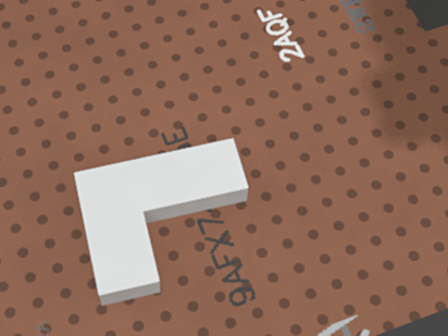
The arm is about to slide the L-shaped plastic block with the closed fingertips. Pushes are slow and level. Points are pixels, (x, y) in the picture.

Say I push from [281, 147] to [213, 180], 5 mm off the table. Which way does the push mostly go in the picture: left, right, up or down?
left

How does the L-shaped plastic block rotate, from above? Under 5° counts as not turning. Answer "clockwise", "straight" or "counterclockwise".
straight
